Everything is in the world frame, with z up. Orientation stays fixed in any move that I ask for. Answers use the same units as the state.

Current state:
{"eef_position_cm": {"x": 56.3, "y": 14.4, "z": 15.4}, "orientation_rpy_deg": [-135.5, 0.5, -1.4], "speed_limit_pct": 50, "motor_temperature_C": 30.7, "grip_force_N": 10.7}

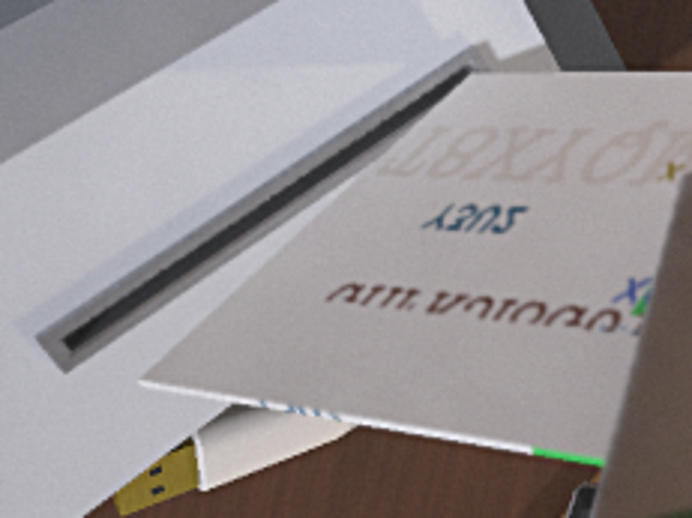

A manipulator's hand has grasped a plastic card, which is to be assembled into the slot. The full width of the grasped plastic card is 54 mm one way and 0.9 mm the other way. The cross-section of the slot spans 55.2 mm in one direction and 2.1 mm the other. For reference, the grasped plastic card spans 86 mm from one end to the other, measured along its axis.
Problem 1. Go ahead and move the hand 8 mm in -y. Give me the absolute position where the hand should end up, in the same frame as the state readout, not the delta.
{"x": 56.3, "y": 13.6, "z": 15.4}
